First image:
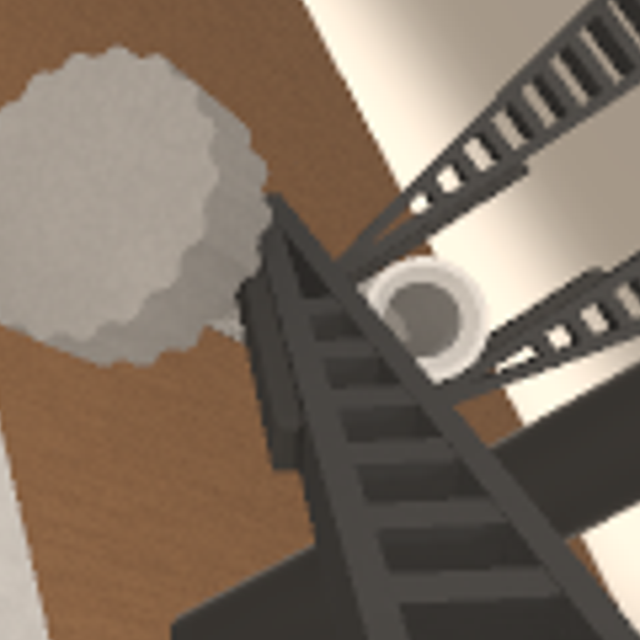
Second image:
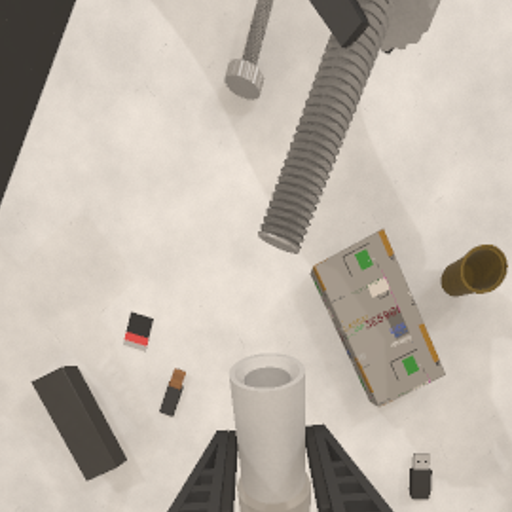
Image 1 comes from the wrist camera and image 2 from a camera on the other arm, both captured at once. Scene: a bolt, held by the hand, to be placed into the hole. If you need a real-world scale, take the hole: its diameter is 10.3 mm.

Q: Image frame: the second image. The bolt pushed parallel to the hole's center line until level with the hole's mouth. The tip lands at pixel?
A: (281, 338)

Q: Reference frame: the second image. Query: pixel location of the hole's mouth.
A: (266, 370)

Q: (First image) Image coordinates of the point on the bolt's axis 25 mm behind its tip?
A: (246, 289)

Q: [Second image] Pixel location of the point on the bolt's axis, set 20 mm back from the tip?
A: (316, 145)

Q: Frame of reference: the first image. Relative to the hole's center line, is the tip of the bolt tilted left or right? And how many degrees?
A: 31.9 degrees right

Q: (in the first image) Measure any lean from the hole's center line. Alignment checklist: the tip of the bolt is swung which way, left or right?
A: right

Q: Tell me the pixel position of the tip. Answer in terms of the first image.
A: (344, 346)

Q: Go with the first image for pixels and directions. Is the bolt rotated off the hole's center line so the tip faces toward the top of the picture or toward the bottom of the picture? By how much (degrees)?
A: 9.9 degrees down

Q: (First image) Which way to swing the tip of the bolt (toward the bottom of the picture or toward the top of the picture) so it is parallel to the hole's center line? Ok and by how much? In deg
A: 9.9 degrees up

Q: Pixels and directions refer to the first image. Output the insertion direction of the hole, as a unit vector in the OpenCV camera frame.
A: [0.01, 0.13, 0.99]

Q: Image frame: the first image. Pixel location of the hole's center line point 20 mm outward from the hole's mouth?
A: (471, 303)

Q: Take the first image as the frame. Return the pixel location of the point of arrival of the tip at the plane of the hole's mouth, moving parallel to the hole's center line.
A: (312, 356)

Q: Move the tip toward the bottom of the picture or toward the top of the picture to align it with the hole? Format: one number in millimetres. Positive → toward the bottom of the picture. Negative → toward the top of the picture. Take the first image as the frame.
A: -5.0

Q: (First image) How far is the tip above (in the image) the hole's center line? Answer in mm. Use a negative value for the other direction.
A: -5.0

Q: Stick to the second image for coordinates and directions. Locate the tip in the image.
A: (278, 244)

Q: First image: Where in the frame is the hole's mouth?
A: (426, 318)

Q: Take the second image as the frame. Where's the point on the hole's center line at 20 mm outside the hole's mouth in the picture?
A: (261, 276)
